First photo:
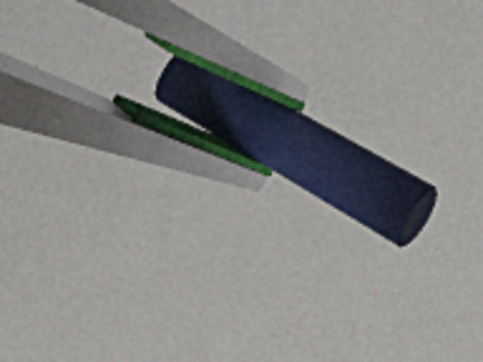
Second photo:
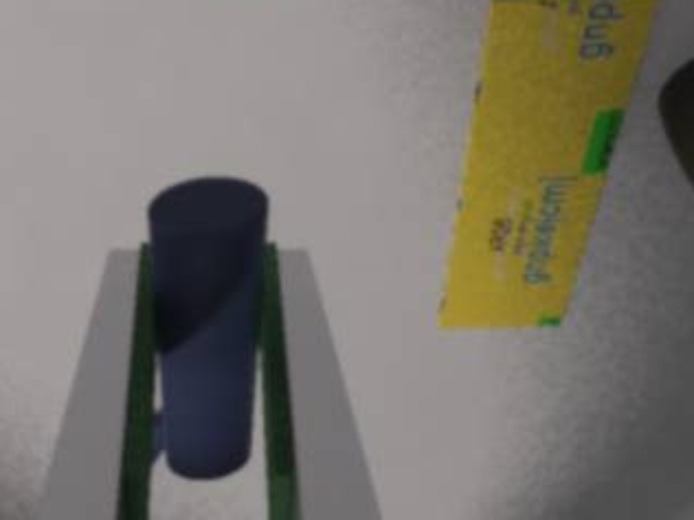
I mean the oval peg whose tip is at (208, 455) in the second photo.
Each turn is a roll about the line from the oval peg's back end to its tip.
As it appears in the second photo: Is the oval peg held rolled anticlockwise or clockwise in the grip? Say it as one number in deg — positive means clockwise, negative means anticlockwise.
-7
